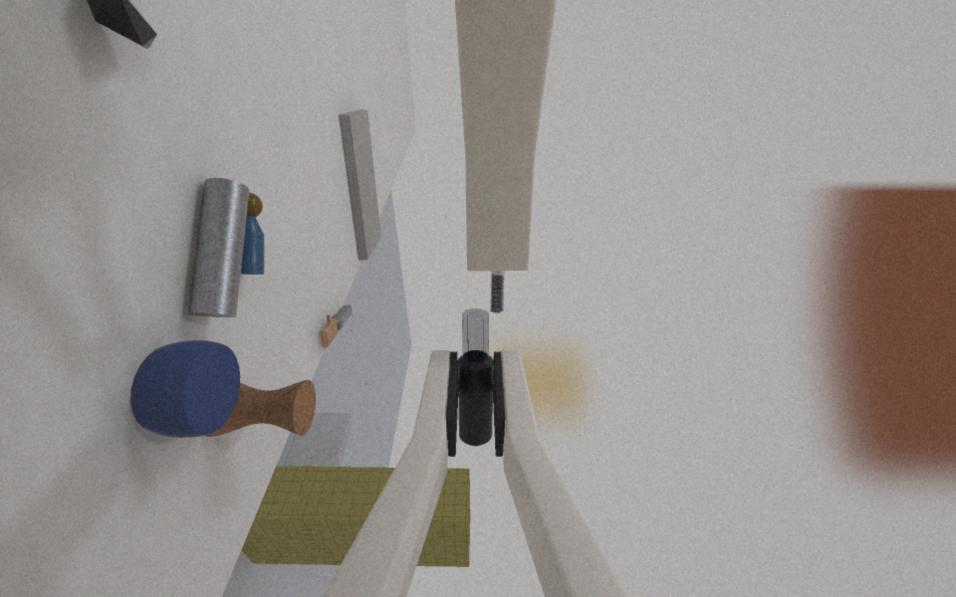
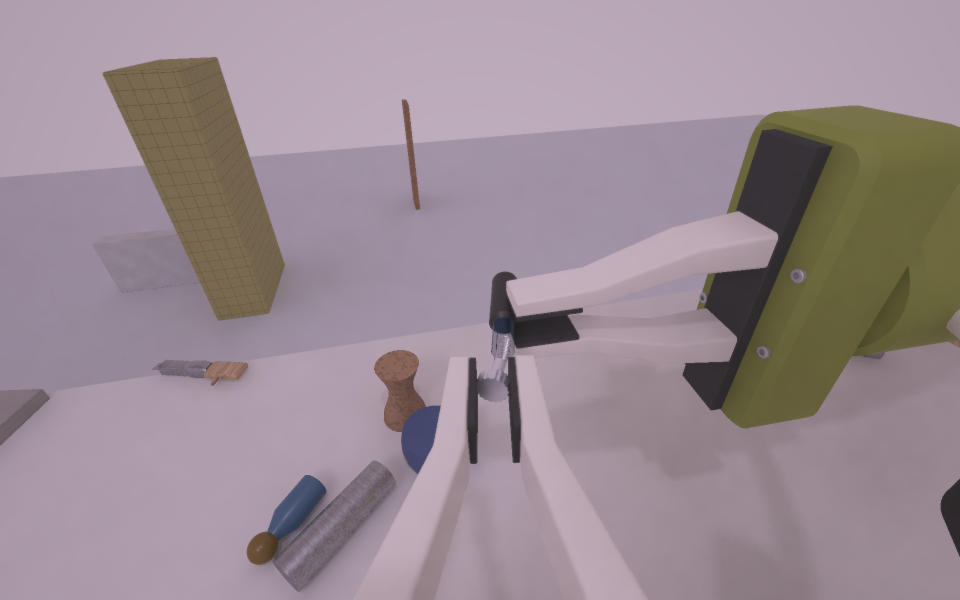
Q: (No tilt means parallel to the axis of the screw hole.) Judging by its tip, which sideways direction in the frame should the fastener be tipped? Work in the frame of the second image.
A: Left
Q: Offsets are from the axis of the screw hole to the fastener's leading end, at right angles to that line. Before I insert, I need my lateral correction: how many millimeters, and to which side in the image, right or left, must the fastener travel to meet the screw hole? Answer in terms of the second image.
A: 1 mm, left
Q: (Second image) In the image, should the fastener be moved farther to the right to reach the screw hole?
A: No
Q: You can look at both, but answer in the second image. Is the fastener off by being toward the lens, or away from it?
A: Toward the lens, 6 mm.
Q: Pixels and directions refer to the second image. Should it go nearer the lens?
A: No
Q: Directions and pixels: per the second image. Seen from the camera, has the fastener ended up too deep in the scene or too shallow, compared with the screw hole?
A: Too shallow
